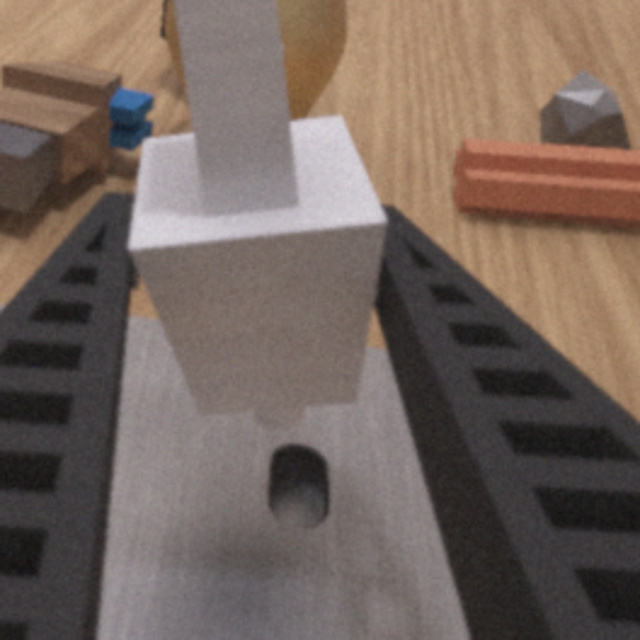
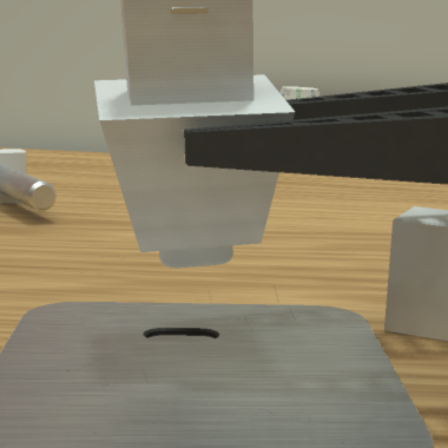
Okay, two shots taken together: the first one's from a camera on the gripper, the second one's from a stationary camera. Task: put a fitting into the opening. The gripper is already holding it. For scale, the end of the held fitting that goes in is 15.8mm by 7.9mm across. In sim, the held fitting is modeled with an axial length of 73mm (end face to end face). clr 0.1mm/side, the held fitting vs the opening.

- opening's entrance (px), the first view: (298, 483)

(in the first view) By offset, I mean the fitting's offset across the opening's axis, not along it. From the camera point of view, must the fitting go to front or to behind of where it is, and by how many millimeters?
To behind, 3 mm

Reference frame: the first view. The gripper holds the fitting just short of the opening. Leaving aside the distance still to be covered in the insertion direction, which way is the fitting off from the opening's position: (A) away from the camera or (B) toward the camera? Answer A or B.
B
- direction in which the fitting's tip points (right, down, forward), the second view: [-0.02, 0.88, 0.47]

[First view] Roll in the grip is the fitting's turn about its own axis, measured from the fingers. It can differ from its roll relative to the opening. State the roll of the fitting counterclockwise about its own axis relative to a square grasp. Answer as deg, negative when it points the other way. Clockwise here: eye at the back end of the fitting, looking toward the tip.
0

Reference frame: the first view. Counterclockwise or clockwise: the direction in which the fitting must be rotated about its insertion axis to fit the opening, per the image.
clockwise

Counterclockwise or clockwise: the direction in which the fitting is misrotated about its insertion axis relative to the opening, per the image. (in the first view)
counterclockwise
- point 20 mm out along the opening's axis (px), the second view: (182, 247)
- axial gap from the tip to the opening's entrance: 19 mm
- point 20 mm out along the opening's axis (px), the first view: (309, 379)

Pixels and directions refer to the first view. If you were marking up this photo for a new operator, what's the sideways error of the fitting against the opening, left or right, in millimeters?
Left, 4 mm
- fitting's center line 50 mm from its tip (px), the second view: (186, 17)
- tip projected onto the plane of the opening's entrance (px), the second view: (195, 341)
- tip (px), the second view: (196, 259)
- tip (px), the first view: (276, 396)
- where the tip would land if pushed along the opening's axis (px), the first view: (267, 494)

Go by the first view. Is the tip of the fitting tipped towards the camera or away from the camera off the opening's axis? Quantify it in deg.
towards, 3°

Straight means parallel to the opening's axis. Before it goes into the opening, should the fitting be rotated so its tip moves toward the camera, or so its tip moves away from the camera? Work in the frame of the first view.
It should be rotated so its tip moves away from the camera.

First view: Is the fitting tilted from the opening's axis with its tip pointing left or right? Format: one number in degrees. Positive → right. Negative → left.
10

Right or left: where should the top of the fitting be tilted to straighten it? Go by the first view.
right
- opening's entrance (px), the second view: (181, 334)

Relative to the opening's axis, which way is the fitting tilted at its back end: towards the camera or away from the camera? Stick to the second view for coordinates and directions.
towards

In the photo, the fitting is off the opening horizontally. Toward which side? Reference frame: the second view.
The right side

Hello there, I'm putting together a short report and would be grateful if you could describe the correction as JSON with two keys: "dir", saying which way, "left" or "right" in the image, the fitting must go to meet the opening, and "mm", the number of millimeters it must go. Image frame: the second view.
{"dir": "left", "mm": 3}
